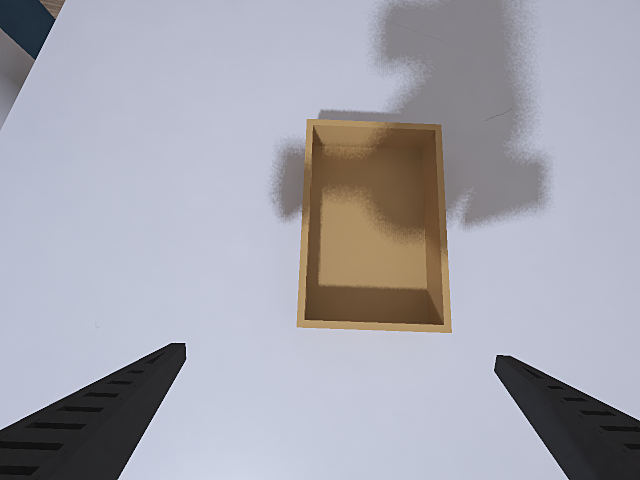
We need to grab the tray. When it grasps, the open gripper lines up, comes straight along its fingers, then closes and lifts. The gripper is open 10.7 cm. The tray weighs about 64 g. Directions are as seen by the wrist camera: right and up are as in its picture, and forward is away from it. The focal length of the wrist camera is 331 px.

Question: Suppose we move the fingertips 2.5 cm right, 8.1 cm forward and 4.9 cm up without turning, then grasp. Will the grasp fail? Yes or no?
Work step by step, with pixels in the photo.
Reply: Open fingertips: (284, 222) and (465, 229)
Their height above the table: 2.2 cm
Way in: clear.
The fingers overlap it by 0.8 cm from their tips.
Width at the pads: 8.2 cm
Once gripped, the pads press on it head-on.
Weight: about 64 g
Center of mass: (368, 226)
The pads can hold that.
Answer: No
